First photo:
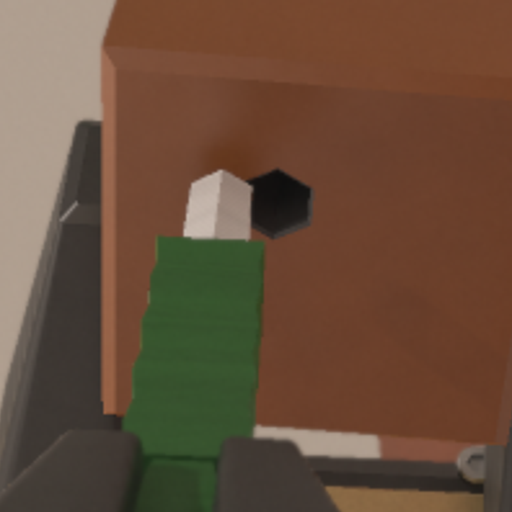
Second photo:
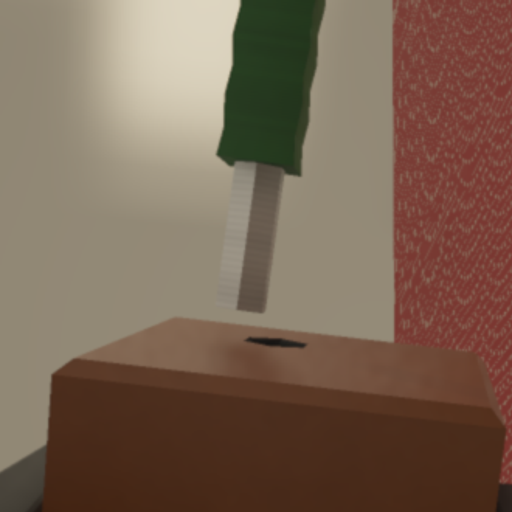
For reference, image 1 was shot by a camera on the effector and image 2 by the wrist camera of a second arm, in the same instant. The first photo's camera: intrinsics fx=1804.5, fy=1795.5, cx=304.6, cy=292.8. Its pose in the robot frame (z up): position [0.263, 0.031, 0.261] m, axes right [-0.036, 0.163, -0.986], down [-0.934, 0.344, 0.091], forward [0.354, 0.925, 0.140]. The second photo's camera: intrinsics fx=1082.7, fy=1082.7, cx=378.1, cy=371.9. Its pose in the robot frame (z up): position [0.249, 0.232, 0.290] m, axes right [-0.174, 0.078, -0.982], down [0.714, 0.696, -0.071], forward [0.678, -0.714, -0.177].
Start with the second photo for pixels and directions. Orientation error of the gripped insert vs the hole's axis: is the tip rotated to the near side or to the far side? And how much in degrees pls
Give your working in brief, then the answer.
Tip at (240, 310)
20 mm back along its center line: (269, 102)
If it were straight, that would be at (260, 98)
The difference has a component of 1.6 px to the far side
At about 0.89 px/mm, that's 1.6 / 0.89 = 1.8 mm
Its back end leans asin(1.8 / 20) = 5° that way, so its tip points to the near side
Final answer: near side, 5 degrees
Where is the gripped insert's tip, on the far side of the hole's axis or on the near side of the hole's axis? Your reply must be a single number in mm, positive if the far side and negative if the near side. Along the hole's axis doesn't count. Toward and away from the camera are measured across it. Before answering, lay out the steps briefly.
The second photo: tip at (240, 310), hole at (276, 342)
The first photo: tip at (221, 198), hole at (275, 204)
Let g be the gap along the axis, d the offset away from the second photo's camera, and s the offset to the right in the second photo
s ≈ -3.7 mm
In the second photo it looks 2.8 mm out along the axis: 0.99 g + 0.13 d = 2.8
In the first photo it looks 0.1 mm out along the axis: 0.54 g - 0.83 d - 0.17 s = 0.1
Solving: g = 2.5 mm, d = 2.3 mm
Final answer: 2.3
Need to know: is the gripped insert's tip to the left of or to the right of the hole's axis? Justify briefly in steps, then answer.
Tip at (240, 310), hole at (276, 342)
Gap along the axis ≈ 2.5 mm
Pushed straight in, it lands at (238, 335)
Its miss has a component of 38.6 px left
Scale that way ≈ 10.49 px/mm
Offset = 38.6 / 10.49 = 3.7 mm
Final answer: left
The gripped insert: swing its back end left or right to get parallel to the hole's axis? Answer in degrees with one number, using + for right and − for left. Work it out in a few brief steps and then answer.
Tip at (240, 310)
20 mm back along its center line: (269, 102)
If it were straight, that would be at (260, 98)
The difference has a component of 9.1 px right
At about 10.67 px/mm, that's 9.1 / 10.67 = 0.9 mm
Its back end leans asin(0.9 / 20) = 3° that way, so its tip points left
Final answer: -3
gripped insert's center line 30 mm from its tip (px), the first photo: (193, 422)
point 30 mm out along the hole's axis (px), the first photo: (244, 458)
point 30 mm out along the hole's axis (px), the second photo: (308, 17)
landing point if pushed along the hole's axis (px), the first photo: (224, 181)
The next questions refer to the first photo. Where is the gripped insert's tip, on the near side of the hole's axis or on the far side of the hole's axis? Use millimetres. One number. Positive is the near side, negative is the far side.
1.4
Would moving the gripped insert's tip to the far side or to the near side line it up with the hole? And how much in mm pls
far side, 1.4 mm
